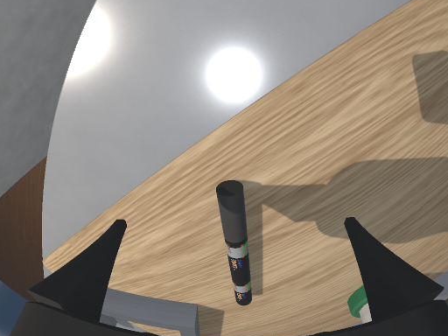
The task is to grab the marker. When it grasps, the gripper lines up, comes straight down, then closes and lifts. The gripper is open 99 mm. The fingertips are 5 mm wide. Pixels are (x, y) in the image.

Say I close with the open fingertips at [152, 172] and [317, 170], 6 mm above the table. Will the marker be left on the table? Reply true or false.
true
